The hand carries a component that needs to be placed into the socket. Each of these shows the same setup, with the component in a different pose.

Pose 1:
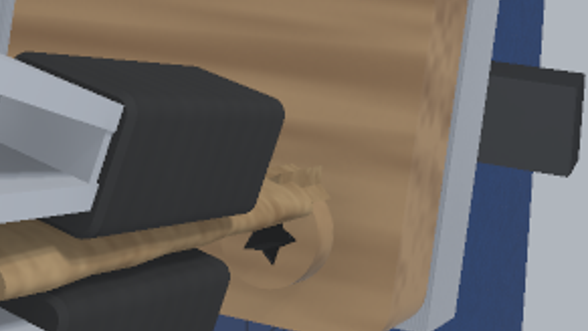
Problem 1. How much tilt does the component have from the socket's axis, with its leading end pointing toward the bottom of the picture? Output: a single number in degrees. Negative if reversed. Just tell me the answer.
-1.7
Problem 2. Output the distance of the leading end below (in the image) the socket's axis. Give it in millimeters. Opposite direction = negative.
-4.4
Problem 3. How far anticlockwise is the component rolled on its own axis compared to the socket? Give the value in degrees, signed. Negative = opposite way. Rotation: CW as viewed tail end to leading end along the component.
-11.5
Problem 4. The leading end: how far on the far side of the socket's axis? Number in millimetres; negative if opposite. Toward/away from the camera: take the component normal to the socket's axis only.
-6.0
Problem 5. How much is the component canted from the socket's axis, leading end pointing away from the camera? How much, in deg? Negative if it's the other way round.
-2.6
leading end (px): [307, 187]
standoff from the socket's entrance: 0.3 mm

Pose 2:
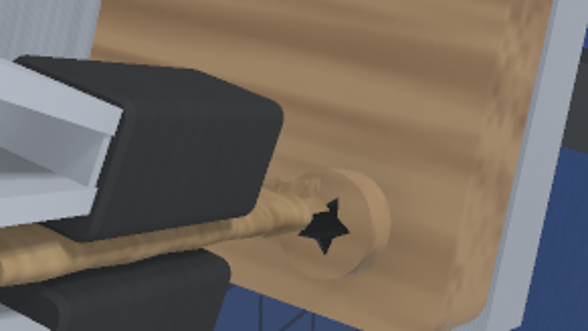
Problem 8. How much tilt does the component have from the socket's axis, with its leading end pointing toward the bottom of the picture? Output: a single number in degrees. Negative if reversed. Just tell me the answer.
-1.6
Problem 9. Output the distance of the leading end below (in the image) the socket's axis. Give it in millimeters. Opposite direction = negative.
-2.9
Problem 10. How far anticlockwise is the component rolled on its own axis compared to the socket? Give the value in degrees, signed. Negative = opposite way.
-4.7
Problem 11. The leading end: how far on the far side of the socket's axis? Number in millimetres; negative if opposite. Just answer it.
1.7
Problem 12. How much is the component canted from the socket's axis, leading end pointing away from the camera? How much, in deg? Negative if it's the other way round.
5.4
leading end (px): [306, 200]
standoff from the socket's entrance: 0.4 mm

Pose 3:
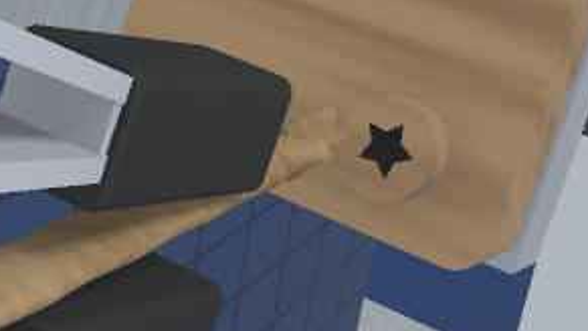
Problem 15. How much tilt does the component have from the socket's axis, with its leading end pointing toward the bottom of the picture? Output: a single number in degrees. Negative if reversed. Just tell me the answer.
-12.4
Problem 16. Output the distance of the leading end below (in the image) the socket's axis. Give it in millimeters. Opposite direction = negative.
-2.2
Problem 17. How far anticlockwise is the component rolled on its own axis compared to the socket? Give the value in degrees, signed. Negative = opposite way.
13.5
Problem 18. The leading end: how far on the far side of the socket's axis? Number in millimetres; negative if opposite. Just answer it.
4.8
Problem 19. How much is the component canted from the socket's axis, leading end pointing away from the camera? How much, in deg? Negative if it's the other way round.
-4.7
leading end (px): [325, 131]
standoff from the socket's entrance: 6.2 mm
